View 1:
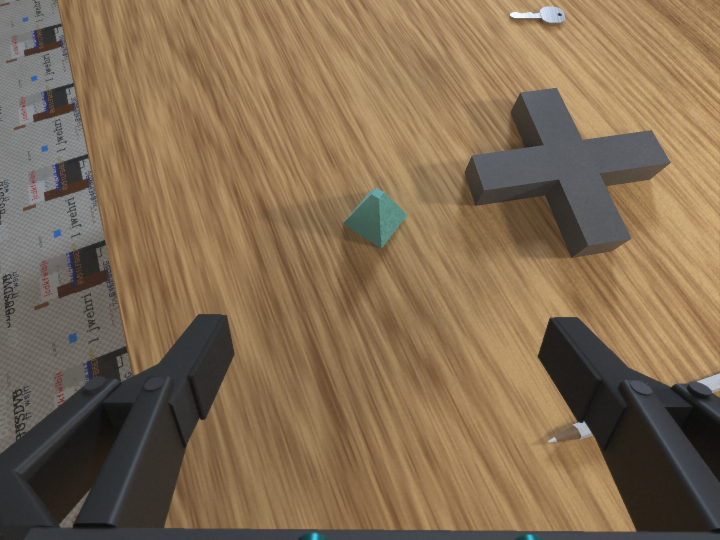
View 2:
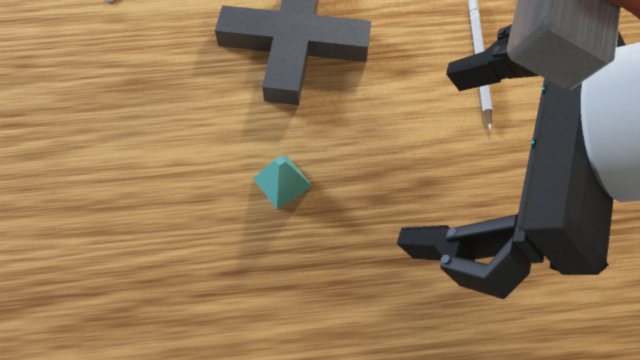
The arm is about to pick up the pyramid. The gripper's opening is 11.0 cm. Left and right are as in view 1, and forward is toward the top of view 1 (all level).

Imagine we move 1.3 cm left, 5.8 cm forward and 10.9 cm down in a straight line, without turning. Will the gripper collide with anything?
Yes.
